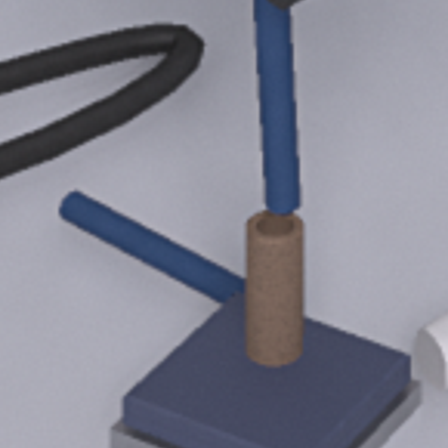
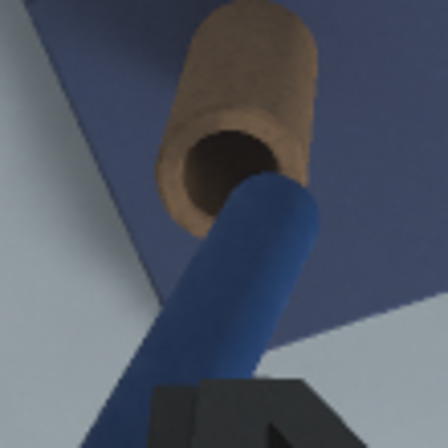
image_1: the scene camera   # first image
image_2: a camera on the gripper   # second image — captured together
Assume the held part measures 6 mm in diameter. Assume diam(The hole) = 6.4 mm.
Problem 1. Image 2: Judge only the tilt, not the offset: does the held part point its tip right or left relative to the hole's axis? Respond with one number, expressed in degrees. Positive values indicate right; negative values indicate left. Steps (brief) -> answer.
Tip at (275, 214)
20 mm back along its center line: (207, 341)
If it were straight, that would be at (257, 353)
The difference has a component of 51.3 px left
At about 18.7 px/mm, that's 51.3 / 18.7 = 2.7 mm
Its back end leans asin(2.7 / 20) = 8° that way, so its tip points right
Answer: 8
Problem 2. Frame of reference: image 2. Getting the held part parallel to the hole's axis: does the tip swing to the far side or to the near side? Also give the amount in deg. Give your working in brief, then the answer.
Tip at (275, 214)
20 mm back along its center line: (207, 341)
If it were straight, that would be at (257, 353)
The difference has a component of 2.7 px to the near side
At about 16.79 px/mm, that's 2.7 / 16.79 = 0.2 mm
Its back end leans asin(0.2 / 20) = 1° that way, so its tip points to the far side
Answer: Near side, 1°
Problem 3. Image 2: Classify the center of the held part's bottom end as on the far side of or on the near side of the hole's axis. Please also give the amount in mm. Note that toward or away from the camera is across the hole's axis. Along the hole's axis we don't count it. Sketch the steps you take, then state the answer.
Image 2: tip at (275, 214), hole at (230, 177)
Image 1: tip at (283, 209), hole at (274, 224)
Let g be the gap along the axis, d the offset away from image 2's camera, and s the offset to the right in image 2
s ≈ 3.2 mm
In image 2 it looks 1.8 mm out along the axis: 0.36 g + 0.93 d - 0.03 s = 1.8
In image 1 it looks 2.5 mm out along the axis: 0.82 g - 0.26 d - 0.5 s = 2.5
Solving: g = 5.0 mm, d = 0.1 mm
Answer: Far side, 0.1 mm
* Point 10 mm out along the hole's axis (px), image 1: (275, 174)
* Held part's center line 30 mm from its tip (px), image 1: (274, 43)
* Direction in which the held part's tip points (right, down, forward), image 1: [0.02, 0.94, 0.33]
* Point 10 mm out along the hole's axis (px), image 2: (219, 235)
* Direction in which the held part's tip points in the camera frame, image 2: [0.13, -0.51, 0.85]
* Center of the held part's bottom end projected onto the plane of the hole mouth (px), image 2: (278, 185)
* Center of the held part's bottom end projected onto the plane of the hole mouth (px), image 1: (283, 234)
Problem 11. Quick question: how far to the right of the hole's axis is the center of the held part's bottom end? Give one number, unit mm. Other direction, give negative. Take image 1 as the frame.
1.4
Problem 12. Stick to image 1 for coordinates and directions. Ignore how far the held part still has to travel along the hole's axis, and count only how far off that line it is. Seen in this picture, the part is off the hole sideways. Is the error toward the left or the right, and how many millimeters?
Toward the right, 1.4 mm
